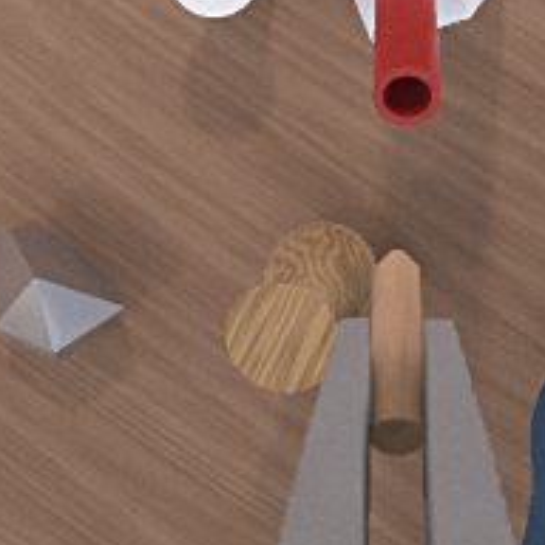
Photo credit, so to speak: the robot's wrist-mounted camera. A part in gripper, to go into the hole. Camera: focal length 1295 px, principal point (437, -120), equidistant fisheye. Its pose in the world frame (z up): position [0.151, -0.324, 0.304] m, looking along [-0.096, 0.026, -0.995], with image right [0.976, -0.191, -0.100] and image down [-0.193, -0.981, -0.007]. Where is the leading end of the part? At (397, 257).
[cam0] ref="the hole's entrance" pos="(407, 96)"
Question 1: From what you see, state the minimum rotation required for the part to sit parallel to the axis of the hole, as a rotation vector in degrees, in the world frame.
[1, 0, 0]

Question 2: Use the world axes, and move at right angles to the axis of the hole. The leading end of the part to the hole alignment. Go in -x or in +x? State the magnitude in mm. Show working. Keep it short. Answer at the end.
Move right ≈ 1.4 mm, along [0.98, -0.18, -0.13]
Move away from the camera ≈ -5.5 mm, along [-0.22, -0.90, -0.38]
x: 1.4 × 0.98 + -5.5 × -0.22 = 2.6 mm
Answer: +x, 2.6 mm

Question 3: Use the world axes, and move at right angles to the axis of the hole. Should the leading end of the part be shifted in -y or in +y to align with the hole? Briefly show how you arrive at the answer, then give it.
Move right ≈ 1.4 mm, along [0.98, -0.18, -0.13]
Move away from the camera ≈ -5.5 mm, along [-0.22, -0.90, -0.38]
y: 1.4 × -0.18 + -5.5 × -0.9 = 4.7 mm
Answer: +y

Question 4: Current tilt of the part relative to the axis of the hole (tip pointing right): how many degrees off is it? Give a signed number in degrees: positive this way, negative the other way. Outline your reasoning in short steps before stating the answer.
Tip at (397, 257)
20 mm back along its center line: (396, 385)
If it were straight, that would be at (398, 387)
The difference has a component of 1.8 px left
At about 10.68 px/mm, that's 1.8 / 10.68 = 0.2 mm
Its rear end leans asin(0.2 / 20) = 1° that way, so its tip points right
Answer: 1

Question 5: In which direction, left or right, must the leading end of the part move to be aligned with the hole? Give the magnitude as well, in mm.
Right, 1.4 mm

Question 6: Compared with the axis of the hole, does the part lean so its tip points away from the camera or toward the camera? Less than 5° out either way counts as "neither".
neither

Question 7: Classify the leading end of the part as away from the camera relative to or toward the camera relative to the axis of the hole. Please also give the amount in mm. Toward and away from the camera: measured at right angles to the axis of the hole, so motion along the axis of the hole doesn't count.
Away, 5.5 mm
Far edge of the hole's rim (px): (407, 117)
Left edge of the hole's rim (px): (382, 97)
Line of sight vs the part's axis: 38°
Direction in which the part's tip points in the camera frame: [-0.02, -0.36, 0.93]
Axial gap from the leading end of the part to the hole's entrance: 24.1 mm
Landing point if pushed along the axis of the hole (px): (396, 135)
